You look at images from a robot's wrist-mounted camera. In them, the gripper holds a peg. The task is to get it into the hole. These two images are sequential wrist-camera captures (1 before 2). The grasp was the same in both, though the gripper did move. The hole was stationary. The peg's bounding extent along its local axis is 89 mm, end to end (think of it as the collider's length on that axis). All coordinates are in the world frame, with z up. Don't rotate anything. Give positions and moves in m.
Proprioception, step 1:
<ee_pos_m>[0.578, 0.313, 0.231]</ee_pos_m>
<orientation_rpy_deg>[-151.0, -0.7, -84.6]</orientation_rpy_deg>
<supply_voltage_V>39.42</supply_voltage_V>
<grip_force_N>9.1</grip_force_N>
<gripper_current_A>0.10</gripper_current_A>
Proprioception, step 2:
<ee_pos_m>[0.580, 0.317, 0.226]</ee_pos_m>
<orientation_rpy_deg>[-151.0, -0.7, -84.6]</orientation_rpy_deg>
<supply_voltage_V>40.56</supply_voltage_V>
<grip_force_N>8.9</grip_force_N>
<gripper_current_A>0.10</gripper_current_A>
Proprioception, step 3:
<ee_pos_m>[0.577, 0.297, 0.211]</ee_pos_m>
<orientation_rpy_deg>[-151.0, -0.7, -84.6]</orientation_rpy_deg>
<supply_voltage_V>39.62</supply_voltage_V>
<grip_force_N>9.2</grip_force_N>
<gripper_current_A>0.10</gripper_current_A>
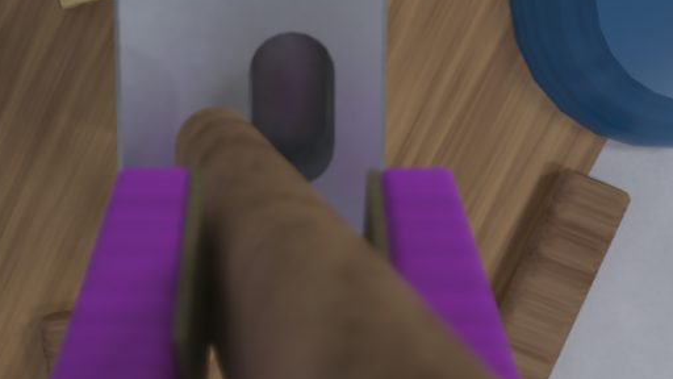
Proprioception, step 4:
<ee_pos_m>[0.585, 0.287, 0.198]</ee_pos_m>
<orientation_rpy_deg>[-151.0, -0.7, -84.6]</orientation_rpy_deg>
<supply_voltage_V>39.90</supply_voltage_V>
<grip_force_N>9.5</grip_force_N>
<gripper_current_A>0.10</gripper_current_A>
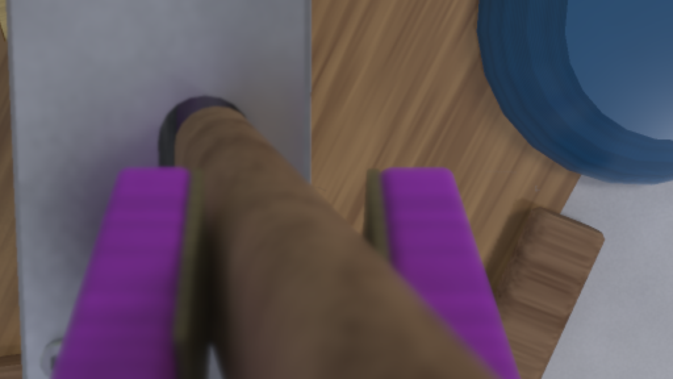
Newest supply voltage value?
39.90 V
